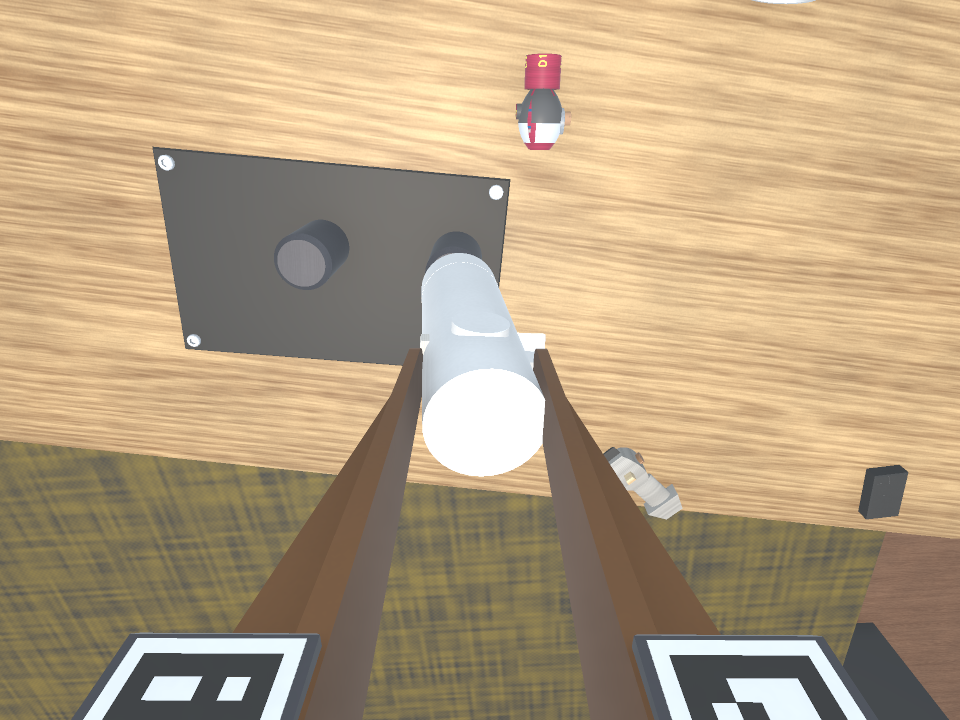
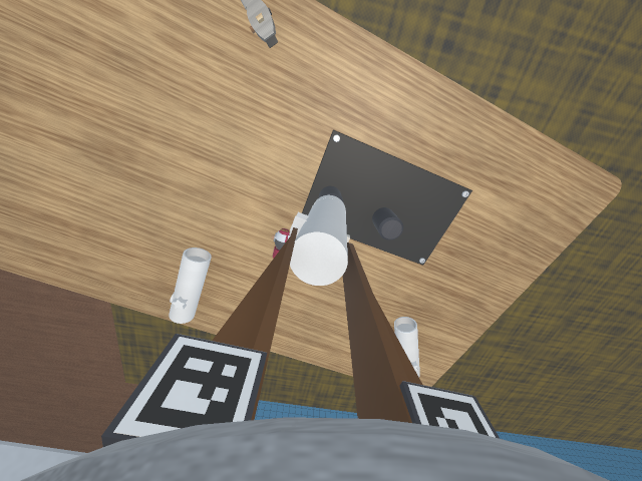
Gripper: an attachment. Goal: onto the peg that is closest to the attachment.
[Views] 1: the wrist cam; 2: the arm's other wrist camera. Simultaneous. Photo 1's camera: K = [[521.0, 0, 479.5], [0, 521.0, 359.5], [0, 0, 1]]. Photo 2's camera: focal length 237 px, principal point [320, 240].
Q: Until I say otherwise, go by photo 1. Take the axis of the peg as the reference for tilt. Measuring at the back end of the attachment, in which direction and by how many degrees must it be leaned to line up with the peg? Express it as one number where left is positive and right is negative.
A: +6°

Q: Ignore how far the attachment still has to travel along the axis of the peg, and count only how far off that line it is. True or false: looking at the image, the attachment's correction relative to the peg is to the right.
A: False

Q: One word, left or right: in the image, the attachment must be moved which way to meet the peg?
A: left

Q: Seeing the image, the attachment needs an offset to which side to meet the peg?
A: The left
